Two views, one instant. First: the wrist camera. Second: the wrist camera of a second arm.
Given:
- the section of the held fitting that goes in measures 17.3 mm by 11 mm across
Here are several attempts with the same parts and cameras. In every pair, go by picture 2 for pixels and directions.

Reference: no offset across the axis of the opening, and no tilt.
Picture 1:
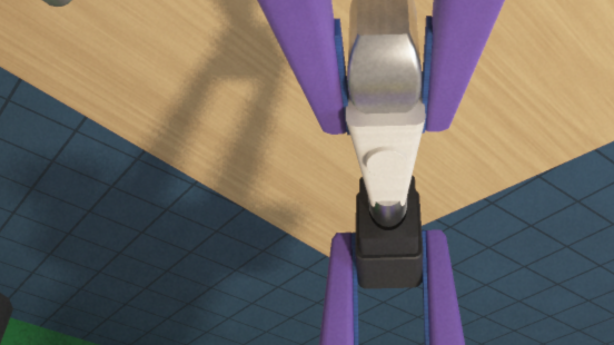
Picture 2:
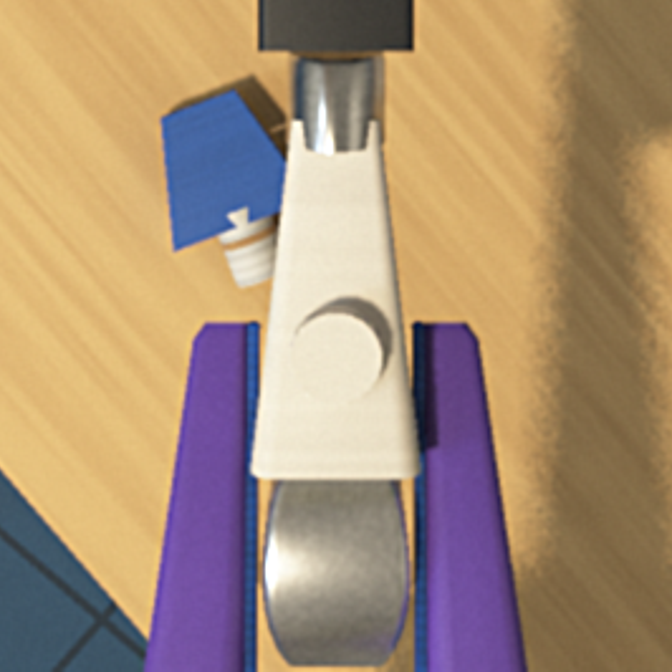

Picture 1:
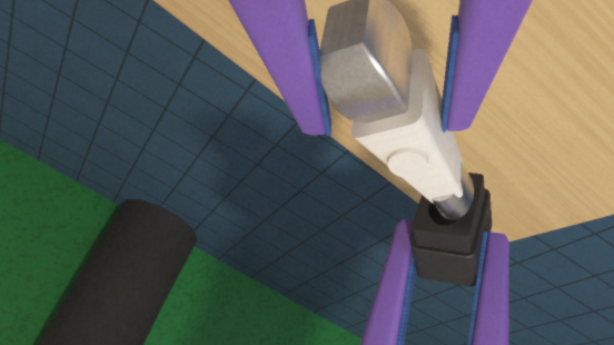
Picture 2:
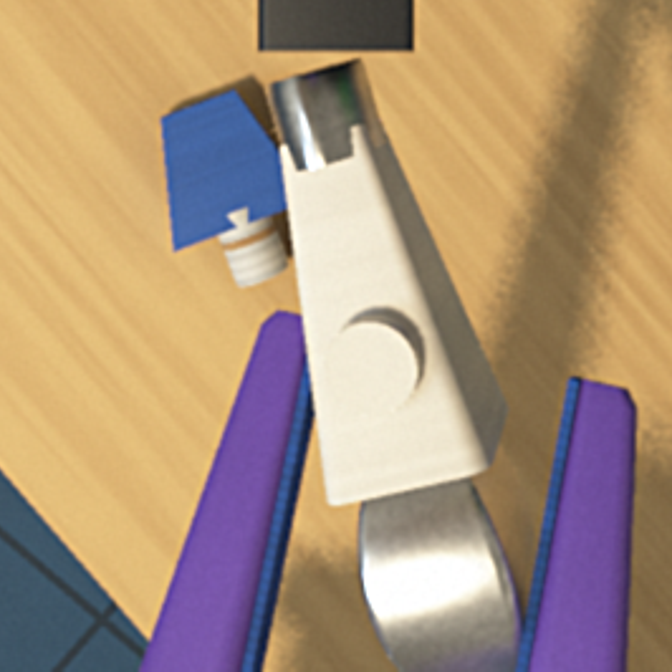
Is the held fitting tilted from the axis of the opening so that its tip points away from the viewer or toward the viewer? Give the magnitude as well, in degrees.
away, 5 deg
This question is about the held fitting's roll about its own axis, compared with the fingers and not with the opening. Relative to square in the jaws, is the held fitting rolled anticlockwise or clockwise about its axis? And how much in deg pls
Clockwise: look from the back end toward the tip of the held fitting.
clockwise, 7 deg
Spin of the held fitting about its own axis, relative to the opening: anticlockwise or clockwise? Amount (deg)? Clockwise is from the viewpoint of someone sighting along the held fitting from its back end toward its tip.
anticlockwise, 11 deg
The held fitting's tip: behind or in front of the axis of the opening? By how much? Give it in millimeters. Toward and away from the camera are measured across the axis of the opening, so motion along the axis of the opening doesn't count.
in front, 0.1 mm
